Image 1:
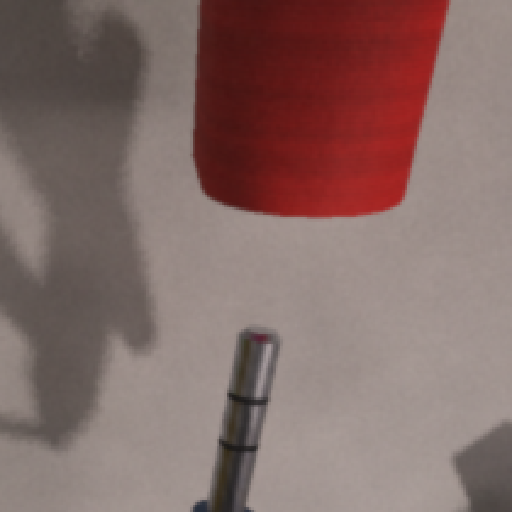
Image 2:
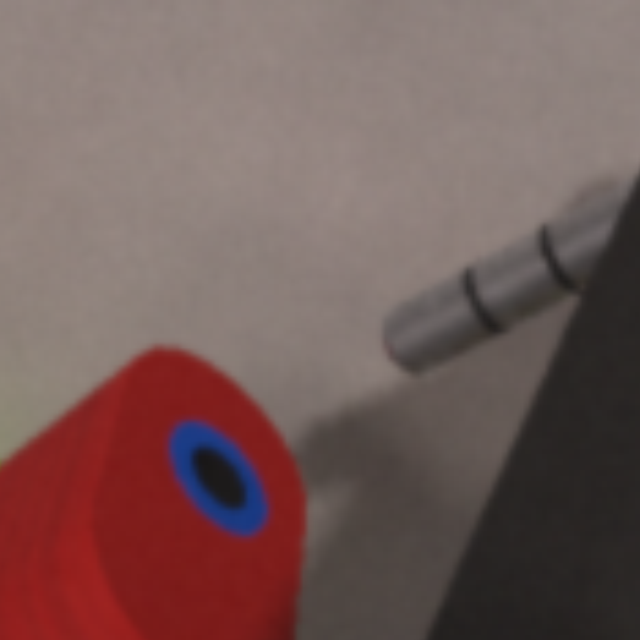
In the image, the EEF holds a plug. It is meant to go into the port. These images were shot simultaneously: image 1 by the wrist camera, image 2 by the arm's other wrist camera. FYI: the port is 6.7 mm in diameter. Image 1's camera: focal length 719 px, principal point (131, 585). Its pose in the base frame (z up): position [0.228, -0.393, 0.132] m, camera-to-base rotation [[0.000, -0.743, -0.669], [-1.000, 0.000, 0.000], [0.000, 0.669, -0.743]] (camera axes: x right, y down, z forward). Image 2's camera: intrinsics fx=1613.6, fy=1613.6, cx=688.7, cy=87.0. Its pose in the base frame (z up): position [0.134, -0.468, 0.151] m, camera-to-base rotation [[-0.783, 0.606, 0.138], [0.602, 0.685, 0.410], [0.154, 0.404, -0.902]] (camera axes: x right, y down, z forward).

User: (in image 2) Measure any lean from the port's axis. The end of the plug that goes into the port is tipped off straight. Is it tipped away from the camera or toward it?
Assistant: away
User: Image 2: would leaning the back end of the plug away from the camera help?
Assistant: yes
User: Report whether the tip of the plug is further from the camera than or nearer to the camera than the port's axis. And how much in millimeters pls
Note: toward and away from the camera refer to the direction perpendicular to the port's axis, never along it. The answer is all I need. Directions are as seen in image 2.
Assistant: 1 mm nearer
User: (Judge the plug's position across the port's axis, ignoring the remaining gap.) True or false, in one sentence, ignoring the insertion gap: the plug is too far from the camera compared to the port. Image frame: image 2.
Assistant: False, it is not too far from the camera.
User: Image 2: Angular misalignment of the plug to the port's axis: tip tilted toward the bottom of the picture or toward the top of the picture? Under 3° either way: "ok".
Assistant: Up
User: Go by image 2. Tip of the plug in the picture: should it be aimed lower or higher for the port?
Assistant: lower
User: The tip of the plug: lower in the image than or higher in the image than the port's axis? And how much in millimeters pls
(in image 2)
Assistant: 0 mm
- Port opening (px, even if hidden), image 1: (279, 162)
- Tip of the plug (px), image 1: (261, 329)
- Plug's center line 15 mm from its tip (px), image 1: (241, 429)
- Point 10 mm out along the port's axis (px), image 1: (268, 247)
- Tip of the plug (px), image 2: (397, 346)
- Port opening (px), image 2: (219, 477)
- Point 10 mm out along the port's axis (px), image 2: (304, 412)
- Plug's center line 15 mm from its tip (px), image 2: (544, 268)
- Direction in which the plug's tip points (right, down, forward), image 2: [-0.86, 0.47, 0.22]
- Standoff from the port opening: 21 mm
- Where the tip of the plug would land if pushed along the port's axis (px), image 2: (216, 485)
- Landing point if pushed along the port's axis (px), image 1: (281, 165)
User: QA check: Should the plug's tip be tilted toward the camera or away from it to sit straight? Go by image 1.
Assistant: The tip should be tilted 9° toward the camera.
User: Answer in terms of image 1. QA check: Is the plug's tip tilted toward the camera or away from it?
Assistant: The tip is tilted 9° away from the camera.
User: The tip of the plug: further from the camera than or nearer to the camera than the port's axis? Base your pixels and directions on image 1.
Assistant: Nearer
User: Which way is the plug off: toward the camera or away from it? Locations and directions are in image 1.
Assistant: Toward the camera, 1 mm.
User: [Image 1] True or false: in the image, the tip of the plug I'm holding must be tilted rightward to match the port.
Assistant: False
